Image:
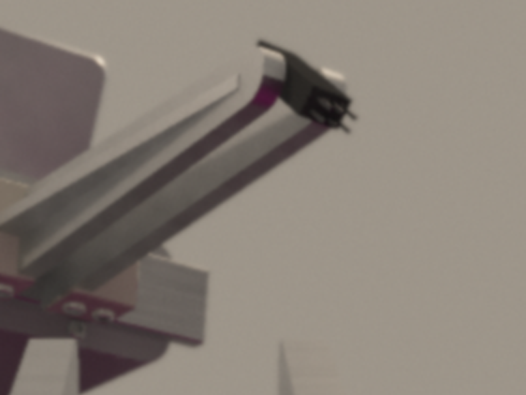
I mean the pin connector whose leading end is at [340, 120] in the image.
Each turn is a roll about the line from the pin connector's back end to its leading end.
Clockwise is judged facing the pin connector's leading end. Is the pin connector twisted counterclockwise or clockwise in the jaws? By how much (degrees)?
clockwise, 3 degrees
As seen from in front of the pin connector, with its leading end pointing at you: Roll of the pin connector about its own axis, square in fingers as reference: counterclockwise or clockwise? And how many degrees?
clockwise, 3 degrees
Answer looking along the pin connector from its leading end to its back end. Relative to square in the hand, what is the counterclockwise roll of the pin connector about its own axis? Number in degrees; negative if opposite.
-3
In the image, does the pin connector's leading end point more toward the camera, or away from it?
toward
